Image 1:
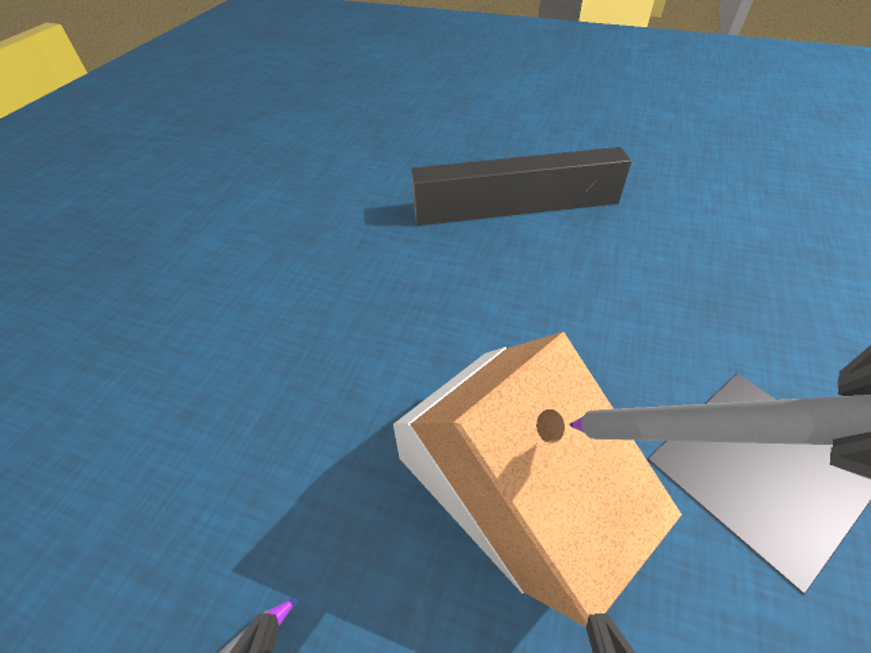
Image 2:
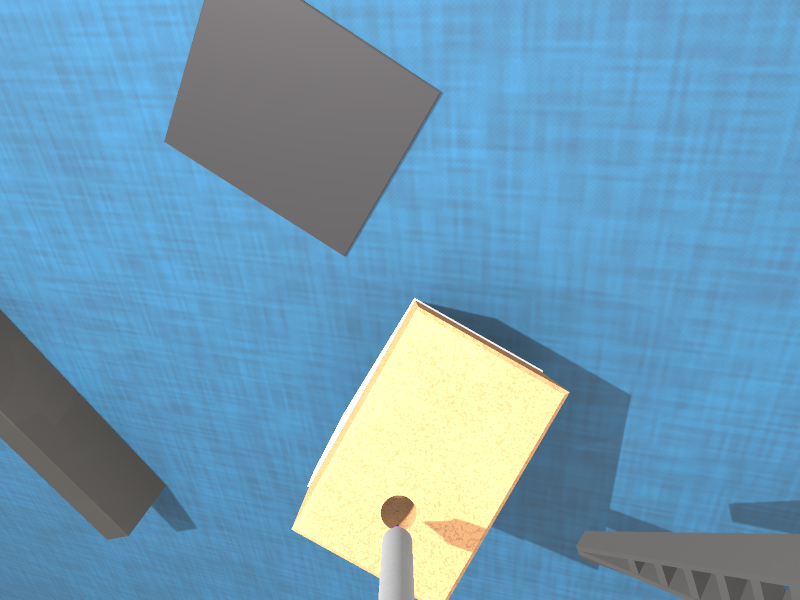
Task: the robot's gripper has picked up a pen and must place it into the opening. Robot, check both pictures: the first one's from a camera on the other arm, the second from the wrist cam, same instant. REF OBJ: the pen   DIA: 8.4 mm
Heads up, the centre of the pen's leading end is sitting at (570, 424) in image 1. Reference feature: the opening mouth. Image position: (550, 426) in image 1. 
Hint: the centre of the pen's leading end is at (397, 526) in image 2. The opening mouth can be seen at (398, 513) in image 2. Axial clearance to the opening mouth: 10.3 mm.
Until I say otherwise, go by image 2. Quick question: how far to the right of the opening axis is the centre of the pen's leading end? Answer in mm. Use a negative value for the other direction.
-0.4
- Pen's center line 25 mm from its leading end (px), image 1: (628, 423)
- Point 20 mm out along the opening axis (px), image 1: (590, 425)
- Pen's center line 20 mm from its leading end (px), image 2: (397, 556)
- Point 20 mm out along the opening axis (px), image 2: (398, 540)
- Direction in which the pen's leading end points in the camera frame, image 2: [0.00, -0.05, 1.00]
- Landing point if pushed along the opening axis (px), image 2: (397, 513)
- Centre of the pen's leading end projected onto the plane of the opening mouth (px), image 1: (551, 425)
